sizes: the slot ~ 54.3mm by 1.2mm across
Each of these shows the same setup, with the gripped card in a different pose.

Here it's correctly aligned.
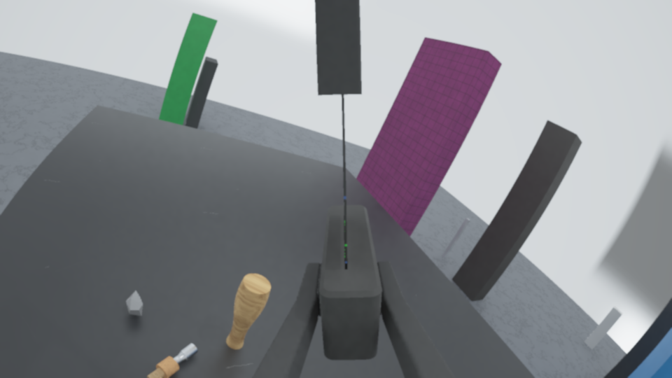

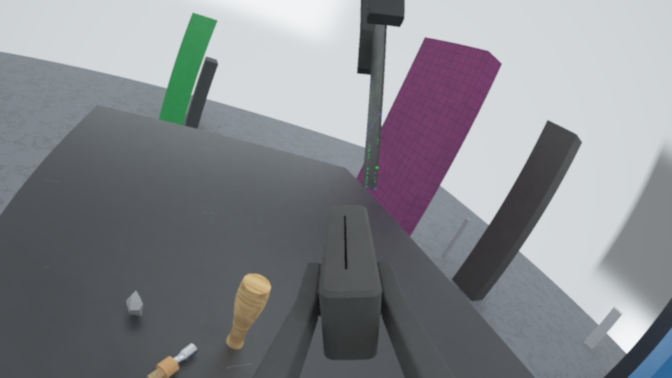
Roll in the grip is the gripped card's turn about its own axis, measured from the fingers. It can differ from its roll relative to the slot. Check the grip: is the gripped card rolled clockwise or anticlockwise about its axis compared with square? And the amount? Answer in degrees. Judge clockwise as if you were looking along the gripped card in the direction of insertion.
0 degrees

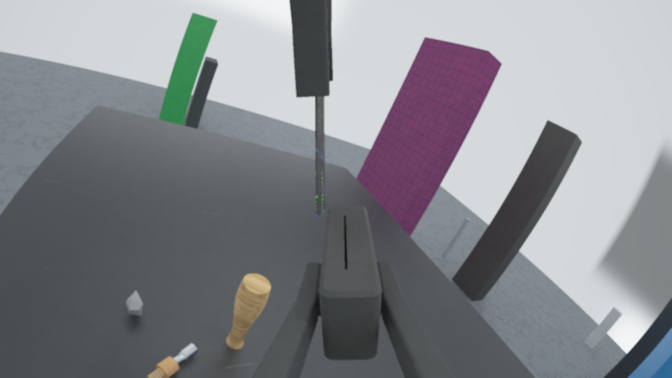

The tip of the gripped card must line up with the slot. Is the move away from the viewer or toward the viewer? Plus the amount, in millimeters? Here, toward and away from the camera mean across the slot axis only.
11.8 mm toward

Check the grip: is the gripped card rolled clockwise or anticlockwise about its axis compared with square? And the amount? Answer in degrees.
0 degrees

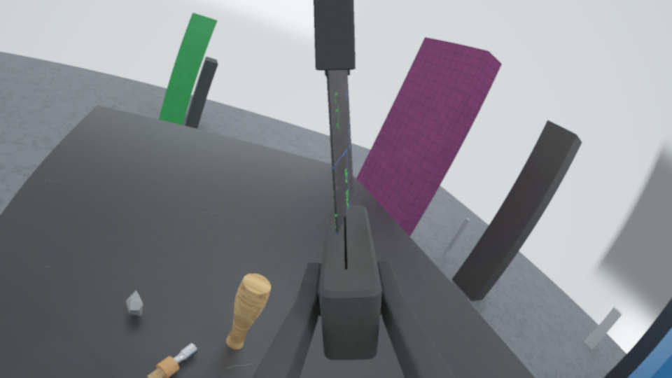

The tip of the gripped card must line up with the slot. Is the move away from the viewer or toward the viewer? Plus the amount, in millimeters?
7.6 mm toward

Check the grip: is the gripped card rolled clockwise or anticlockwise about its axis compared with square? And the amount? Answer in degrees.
9 degrees clockwise

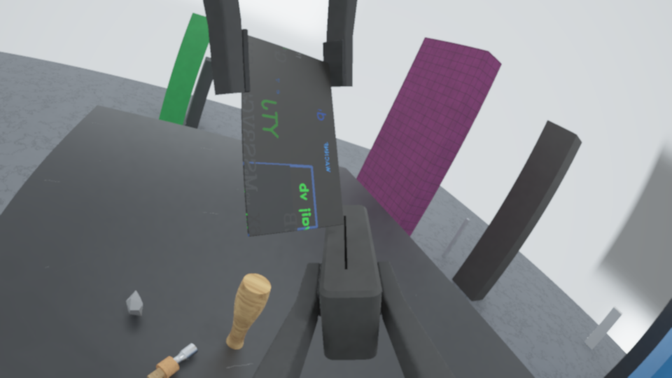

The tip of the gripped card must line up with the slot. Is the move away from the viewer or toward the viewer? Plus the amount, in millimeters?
10.6 mm away

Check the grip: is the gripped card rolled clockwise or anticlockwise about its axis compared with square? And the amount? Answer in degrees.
0 degrees

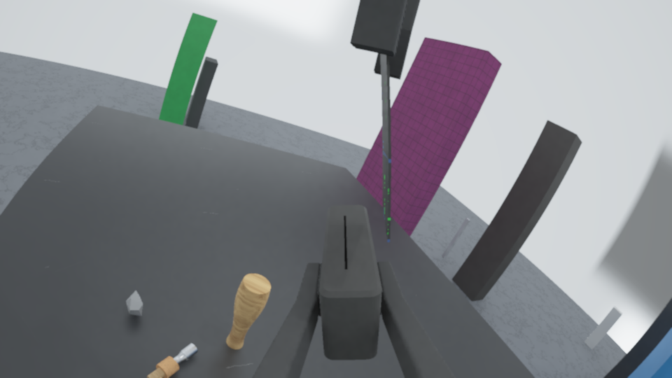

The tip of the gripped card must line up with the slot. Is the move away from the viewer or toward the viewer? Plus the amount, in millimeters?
10.6 mm away

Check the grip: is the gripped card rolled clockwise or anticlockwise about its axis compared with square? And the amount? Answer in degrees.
7 degrees anticlockwise

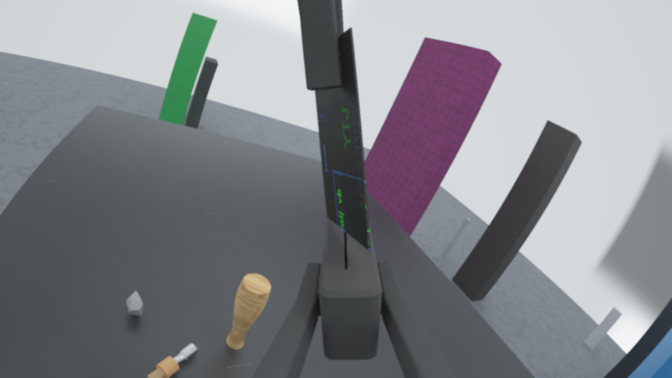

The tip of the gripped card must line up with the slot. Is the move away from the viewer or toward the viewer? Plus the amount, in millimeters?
0.0 mm

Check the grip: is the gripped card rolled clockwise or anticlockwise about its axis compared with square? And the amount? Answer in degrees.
26 degrees anticlockwise

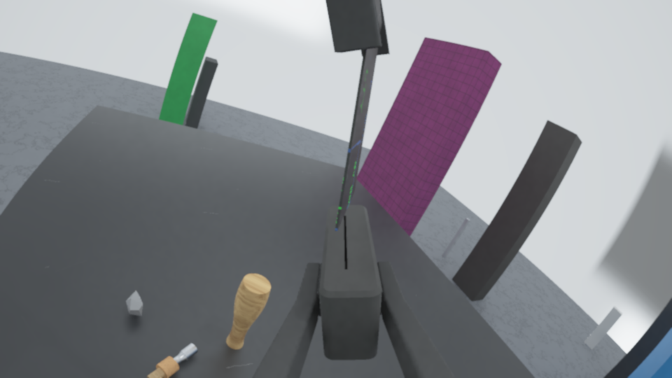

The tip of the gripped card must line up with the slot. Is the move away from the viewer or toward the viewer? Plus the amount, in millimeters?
10.0 mm away

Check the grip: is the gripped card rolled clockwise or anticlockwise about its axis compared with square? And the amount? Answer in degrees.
1 degree anticlockwise
